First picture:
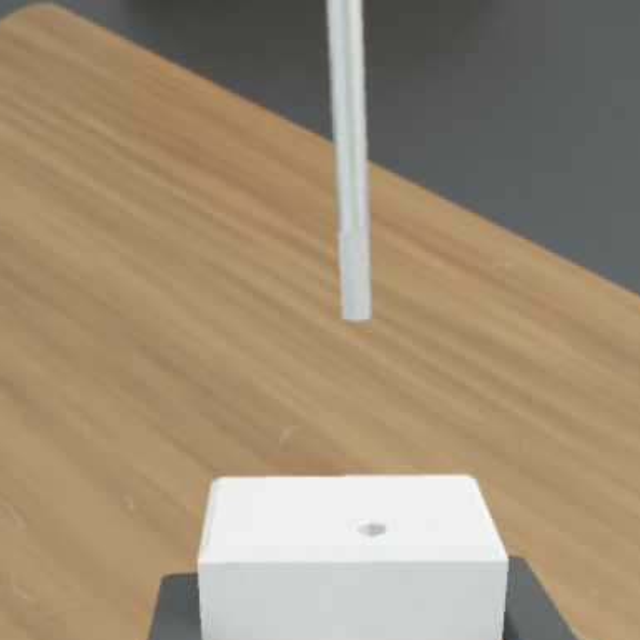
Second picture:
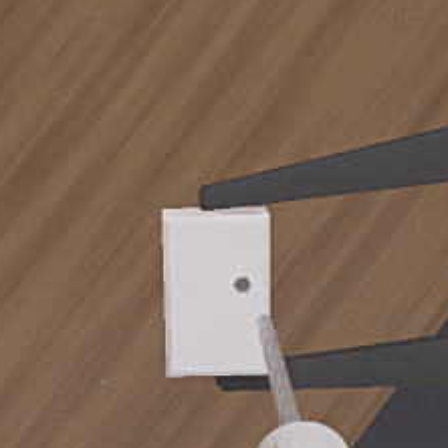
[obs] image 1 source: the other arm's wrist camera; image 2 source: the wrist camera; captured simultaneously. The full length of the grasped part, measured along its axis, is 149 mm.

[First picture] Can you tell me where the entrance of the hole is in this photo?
(371, 528)

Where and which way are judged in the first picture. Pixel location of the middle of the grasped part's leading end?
(357, 317)

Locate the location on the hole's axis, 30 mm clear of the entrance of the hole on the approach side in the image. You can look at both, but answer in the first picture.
(376, 299)

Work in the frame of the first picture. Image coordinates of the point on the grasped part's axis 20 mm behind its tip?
(349, 135)

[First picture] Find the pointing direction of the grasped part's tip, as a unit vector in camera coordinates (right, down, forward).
[0.09, 0.91, 0.39]

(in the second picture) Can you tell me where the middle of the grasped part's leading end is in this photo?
(264, 321)

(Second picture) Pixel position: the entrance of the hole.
(242, 285)

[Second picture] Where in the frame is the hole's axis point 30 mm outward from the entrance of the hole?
(248, 311)

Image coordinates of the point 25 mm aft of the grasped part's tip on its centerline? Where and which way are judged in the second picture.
(272, 354)

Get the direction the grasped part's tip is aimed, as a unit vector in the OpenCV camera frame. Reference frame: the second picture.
[-0.01, -0.39, 0.92]

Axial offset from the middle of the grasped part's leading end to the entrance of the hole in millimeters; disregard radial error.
28.8 mm

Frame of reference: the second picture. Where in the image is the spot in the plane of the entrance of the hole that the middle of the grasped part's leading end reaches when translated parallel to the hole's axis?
(256, 295)

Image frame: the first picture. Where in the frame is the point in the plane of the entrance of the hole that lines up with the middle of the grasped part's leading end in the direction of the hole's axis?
(353, 540)

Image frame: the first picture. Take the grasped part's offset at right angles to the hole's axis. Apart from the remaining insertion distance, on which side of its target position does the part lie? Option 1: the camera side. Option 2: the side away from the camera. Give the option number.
1

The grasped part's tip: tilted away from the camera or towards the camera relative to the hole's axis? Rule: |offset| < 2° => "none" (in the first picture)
none

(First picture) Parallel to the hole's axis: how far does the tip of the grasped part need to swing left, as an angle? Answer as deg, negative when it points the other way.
3

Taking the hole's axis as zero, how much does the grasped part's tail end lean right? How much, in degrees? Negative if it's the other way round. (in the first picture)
-3

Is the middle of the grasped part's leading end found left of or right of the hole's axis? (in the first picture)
left

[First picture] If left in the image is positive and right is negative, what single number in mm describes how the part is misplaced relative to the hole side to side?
+2.2 mm

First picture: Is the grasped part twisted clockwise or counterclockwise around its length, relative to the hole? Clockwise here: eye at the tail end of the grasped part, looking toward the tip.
clockwise

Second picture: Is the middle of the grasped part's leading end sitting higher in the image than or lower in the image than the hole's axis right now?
lower

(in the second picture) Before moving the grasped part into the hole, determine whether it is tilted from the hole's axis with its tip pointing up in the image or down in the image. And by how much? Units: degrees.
3° up
